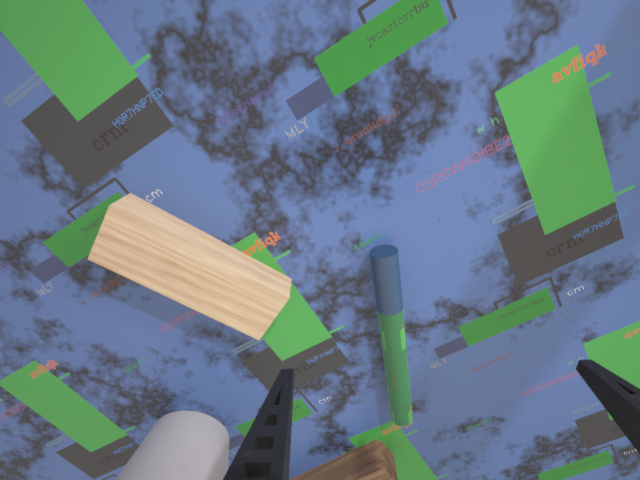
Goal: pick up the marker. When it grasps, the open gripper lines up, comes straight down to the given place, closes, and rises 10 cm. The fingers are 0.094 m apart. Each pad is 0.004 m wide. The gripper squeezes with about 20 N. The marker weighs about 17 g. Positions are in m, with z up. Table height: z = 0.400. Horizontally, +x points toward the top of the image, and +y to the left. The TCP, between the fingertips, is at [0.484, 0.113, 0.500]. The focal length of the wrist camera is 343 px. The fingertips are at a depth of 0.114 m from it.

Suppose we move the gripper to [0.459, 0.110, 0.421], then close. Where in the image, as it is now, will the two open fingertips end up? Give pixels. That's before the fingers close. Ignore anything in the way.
[308, 300] and [473, 295]

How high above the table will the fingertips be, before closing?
0.021 m

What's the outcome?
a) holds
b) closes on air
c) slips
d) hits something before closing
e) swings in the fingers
b
